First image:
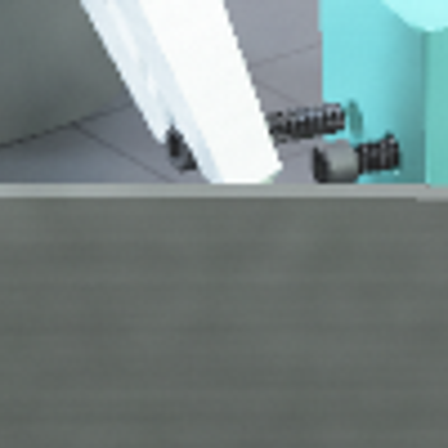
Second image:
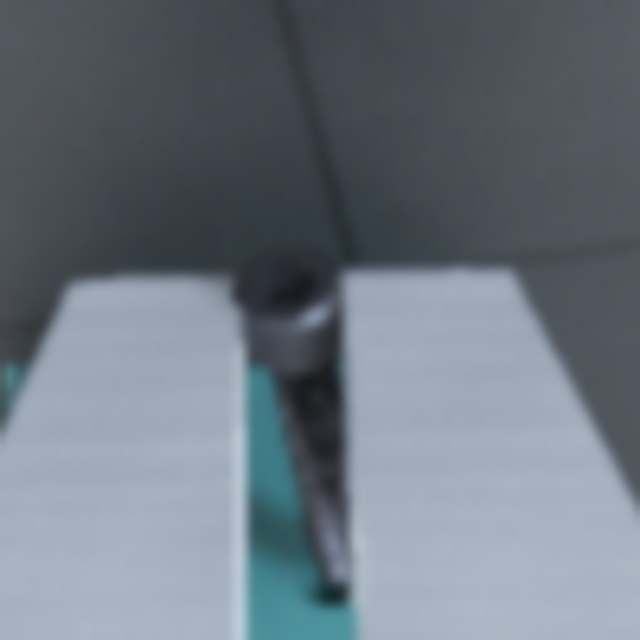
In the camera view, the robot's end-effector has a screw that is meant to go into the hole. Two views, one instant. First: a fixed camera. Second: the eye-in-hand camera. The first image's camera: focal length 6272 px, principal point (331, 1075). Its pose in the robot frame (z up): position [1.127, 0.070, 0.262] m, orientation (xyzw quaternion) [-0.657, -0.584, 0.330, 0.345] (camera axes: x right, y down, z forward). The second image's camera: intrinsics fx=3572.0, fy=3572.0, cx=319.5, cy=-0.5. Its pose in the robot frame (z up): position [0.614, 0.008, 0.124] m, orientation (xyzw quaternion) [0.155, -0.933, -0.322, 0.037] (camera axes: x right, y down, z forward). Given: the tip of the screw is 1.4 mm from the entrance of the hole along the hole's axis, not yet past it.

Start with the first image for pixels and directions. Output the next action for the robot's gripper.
Swing the screw's tail end 9° further from the camera, pivoting on its tip. Move the screw 0.7 mm toward the bottom of the picture. Then push it straight in.
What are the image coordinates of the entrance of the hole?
(354, 120)
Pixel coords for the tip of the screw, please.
(338, 117)
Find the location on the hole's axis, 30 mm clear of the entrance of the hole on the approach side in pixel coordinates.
(64, 185)
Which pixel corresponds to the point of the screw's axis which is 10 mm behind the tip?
(248, 133)
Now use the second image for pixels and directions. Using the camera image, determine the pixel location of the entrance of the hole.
(333, 573)
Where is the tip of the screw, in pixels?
(346, 558)
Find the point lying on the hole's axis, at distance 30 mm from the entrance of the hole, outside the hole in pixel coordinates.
(323, 47)
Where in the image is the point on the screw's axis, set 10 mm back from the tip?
(314, 412)
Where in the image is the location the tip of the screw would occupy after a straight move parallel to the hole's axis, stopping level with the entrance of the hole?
(347, 581)
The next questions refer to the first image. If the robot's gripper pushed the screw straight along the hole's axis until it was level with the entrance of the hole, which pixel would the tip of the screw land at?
(351, 113)
